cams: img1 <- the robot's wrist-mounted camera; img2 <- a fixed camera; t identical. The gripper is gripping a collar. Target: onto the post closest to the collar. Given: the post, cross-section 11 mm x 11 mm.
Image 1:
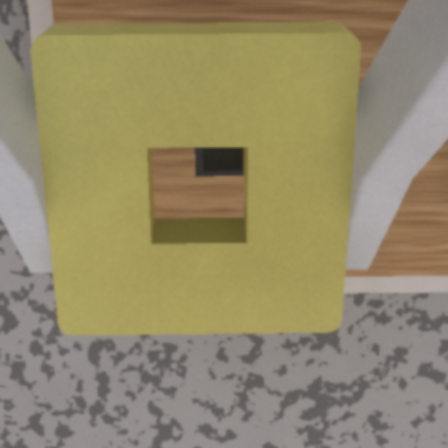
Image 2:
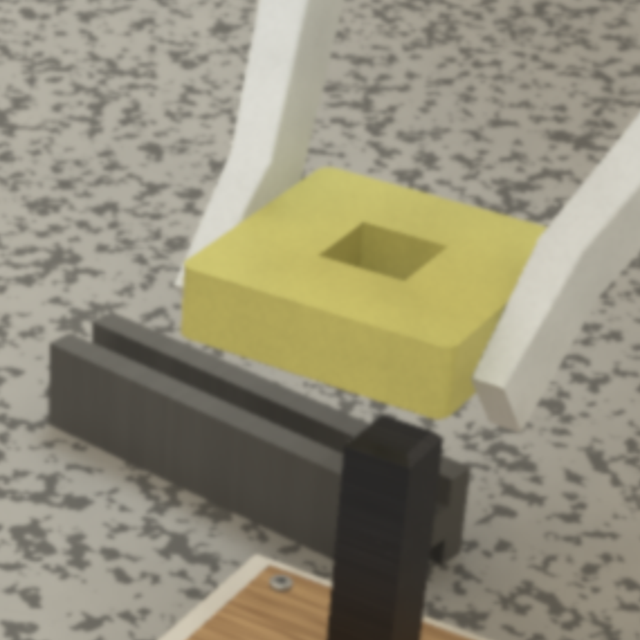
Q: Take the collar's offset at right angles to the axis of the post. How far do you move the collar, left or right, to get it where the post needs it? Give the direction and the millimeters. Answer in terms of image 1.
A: 5 mm right

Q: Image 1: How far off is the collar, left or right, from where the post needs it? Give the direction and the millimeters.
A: 5 mm left
